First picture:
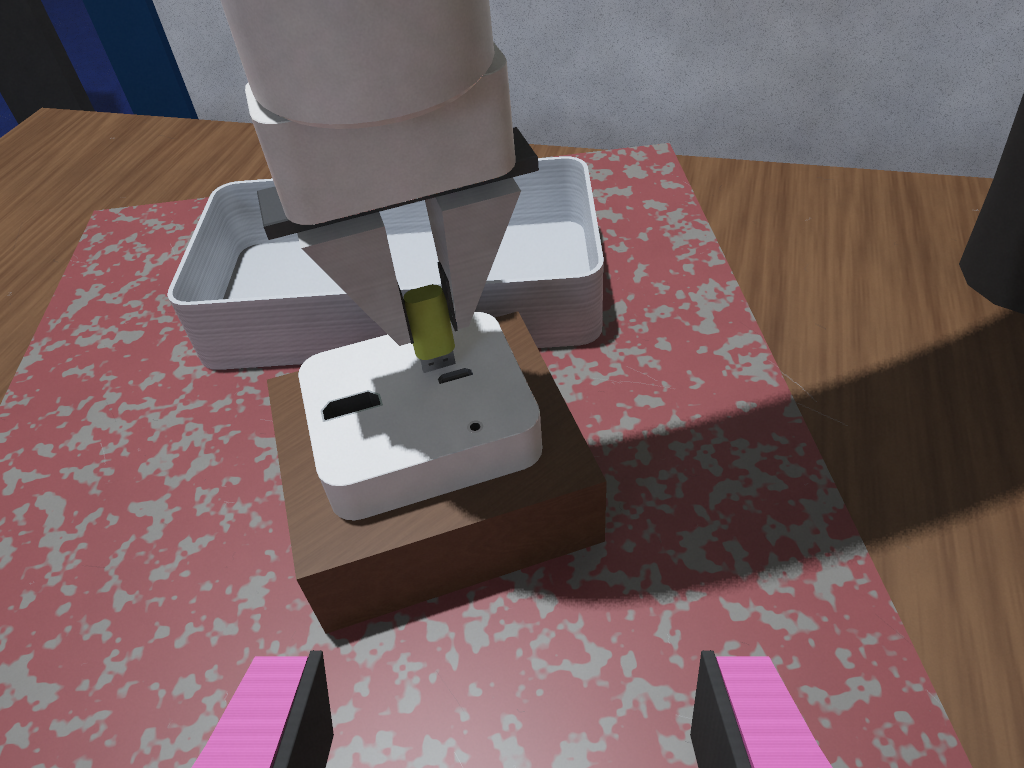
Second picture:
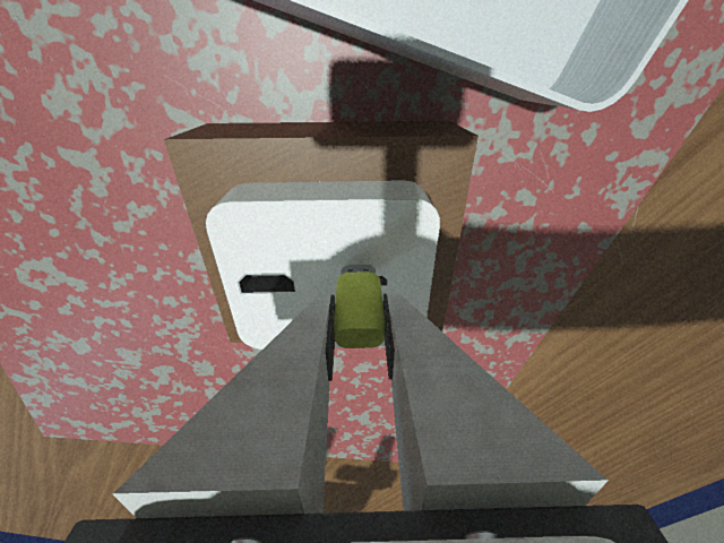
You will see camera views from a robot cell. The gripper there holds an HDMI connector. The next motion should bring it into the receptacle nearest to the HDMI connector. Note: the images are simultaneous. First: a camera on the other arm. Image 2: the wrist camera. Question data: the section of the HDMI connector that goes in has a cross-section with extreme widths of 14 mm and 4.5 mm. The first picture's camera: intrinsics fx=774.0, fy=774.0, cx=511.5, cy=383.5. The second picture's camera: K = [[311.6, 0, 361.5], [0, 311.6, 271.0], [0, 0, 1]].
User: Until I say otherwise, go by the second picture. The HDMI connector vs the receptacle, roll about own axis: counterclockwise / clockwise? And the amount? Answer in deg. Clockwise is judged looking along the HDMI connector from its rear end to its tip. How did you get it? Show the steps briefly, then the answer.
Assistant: Across its tip, its midline runs from [341, 269] to [375, 268]
Matched to the receptacle, that would run from [341, 269] to [375, 268]
So it's rolled about 0°
Answer: 0°

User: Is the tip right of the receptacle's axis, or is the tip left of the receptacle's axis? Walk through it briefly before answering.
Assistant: Tip at [358, 269], receptacle at [370, 281]
Gap along the axis ≈ 1.2 mm
Pushed straight in, it lands at [358, 267]
Its miss has a component of 11.0 px left
Scale that way ≈ 2.36 px/mm
Offset = 11.0 / 2.36 = 4.7 mm
Answer: left

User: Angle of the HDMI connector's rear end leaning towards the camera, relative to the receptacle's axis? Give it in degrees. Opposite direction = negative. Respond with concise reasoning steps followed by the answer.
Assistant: Tip at [358, 269]
30 mm back along its center line: [359, 317]
If it were straight, that would be at [360, 317]
The difference has a component of 0.3 px away from the camera
At about 2.28 px/mm, that's 0.3 / 2.28 = 0.1 mm
Its rear end leans asin(0.1 / 30) = 0° that way
Answer: 0

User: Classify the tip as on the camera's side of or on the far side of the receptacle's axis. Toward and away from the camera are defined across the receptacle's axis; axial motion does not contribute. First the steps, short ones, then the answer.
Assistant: The second picture: tip at [358, 269], receptacle at [370, 281]
The first picture: tip at [438, 365], receptacle at [454, 375]
Let g be the gap along the axis, d the offset away from the second picture's camera, and s the offset to the right in the second picture
s ≈ -4.7 mm
In the second picture it looks -5.4 mm out along the axis: 0.57 g + 0.82 d + 0.03 s = -5.4
In the first picture it looks 5.3 mm out along the axis: 0.71 g - 0.69 d + 0.14 s = 5.3
Solving: g = 1.3 mm, d = -7.3 mm
Answer: camera's side

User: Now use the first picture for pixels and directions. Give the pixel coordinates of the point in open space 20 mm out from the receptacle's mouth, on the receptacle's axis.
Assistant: [448, 340]

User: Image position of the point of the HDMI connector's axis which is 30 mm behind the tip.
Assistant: [427, 312]

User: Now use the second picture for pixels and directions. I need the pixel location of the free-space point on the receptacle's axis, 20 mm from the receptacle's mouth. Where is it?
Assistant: [373, 311]

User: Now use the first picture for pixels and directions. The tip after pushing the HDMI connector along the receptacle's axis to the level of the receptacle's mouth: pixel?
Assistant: [439, 367]

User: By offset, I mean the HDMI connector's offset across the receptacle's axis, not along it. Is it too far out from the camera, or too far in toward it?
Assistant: Too far out from the camera, 6.3 mm.

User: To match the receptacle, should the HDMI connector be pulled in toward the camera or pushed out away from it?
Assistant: Pulled in

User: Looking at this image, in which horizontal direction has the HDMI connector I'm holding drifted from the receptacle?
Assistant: To the left.
